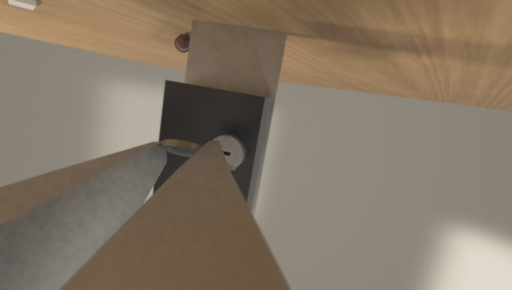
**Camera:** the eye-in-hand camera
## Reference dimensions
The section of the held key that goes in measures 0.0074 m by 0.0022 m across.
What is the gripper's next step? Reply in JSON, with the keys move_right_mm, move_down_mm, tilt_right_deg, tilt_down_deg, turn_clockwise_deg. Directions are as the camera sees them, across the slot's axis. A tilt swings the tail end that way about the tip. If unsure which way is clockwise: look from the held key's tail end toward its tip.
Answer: {"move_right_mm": -10.6, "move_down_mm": -7.7, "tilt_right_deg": 22, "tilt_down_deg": 24, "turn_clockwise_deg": 10}
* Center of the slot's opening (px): (225, 153)
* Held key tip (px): (234, 168)
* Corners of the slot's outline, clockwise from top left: (220, 150), (230, 152), (230, 156), (219, 154)
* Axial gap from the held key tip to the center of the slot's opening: 15.0 mm
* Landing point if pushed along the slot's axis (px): (239, 164)
